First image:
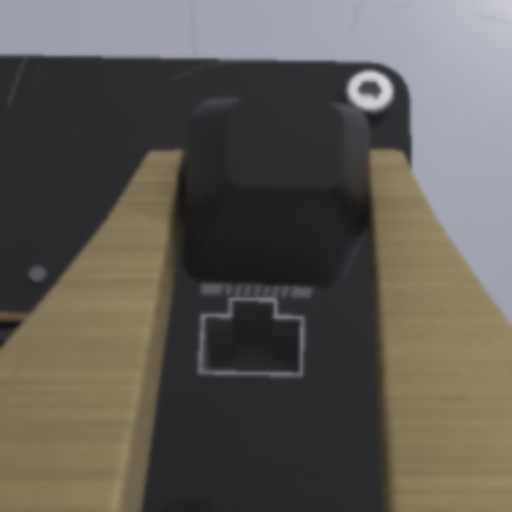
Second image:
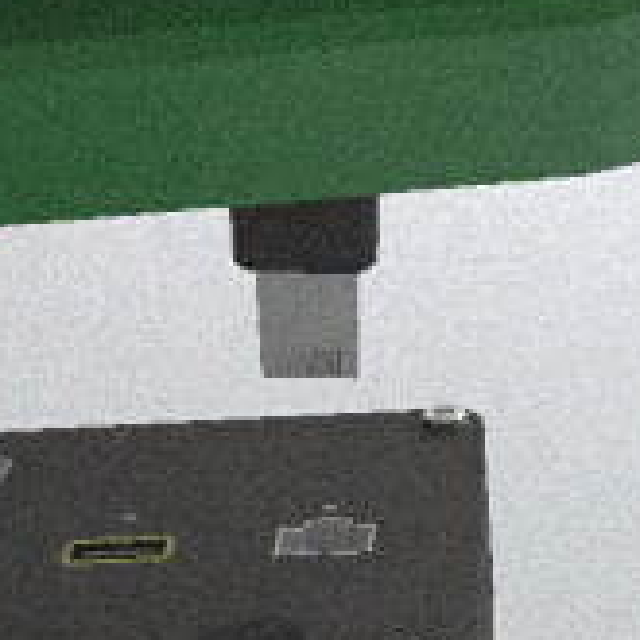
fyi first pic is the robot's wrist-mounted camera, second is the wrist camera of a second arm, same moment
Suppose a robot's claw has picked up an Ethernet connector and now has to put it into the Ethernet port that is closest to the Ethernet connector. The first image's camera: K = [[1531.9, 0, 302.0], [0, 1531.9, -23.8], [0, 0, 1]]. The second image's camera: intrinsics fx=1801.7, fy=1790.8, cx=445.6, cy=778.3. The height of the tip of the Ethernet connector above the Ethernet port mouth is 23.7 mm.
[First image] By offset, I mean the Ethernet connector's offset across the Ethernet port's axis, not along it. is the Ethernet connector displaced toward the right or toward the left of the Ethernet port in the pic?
toward the right
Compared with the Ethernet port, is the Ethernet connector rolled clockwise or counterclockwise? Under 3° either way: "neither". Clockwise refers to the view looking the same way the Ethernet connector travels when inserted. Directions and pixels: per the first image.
neither
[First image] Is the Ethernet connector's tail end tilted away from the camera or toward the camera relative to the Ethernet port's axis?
toward
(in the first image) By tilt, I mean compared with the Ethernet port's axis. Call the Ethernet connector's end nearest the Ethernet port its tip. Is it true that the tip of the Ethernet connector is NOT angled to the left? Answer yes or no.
no
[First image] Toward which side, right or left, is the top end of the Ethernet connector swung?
right
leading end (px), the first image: [256, 266]
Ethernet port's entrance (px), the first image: [251, 344]
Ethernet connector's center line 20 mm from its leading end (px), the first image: [269, 208]
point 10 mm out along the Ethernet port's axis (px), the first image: [249, 314]
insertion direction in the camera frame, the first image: [-0.01, 0.55, 0.83]
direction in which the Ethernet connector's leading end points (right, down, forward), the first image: [-0.09, 0.45, 0.89]
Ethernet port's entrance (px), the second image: [324, 540]
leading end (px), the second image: [312, 365]
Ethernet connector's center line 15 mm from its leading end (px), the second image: [307, 249]
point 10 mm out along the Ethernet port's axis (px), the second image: [316, 469]
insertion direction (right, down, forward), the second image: [0.07, 0.82, 0.57]
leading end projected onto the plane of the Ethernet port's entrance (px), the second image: [332, 539]
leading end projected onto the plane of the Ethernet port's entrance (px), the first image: [259, 343]
